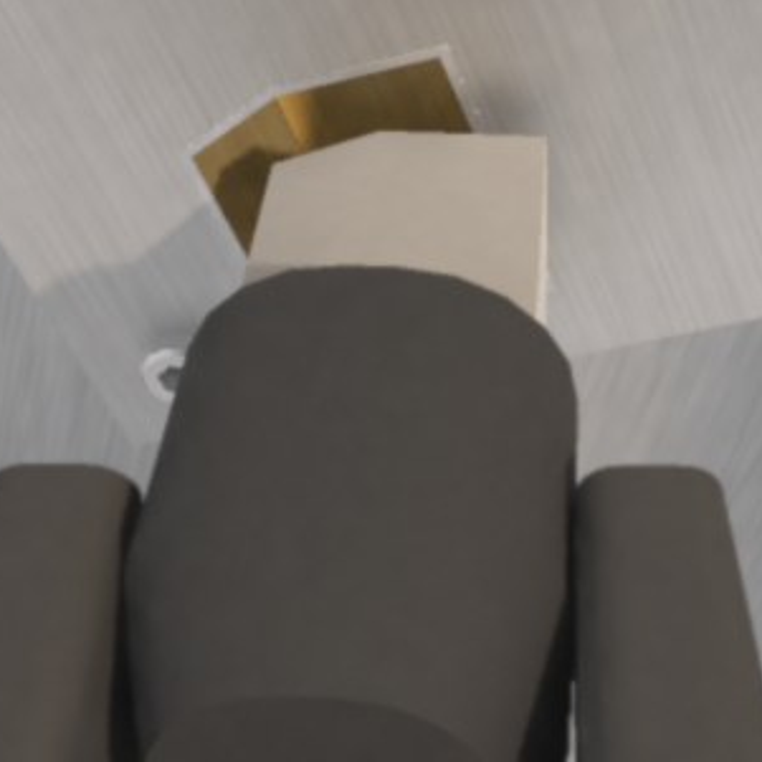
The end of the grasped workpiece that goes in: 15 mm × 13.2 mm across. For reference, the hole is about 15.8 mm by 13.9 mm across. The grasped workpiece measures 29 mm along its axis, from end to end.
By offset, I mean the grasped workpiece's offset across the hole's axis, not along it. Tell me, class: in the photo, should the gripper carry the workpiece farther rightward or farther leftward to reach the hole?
It should carry it farther leftward.
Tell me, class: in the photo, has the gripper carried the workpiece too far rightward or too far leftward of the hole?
It has carried it too far rightward.
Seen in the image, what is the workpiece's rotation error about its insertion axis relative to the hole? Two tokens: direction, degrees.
clockwise 17.9
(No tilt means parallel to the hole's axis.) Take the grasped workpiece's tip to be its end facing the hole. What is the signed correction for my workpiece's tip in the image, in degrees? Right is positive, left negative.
-1.9°
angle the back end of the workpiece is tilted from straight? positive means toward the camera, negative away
+1.7°
